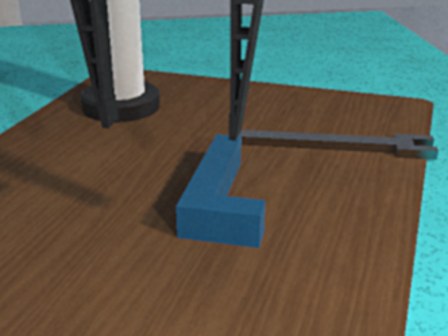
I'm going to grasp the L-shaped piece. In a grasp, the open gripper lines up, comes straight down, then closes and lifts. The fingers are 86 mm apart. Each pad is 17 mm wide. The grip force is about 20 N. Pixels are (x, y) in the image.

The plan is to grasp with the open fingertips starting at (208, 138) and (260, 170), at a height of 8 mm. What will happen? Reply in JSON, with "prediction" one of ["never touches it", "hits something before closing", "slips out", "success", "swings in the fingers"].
{"prediction": "slips out"}
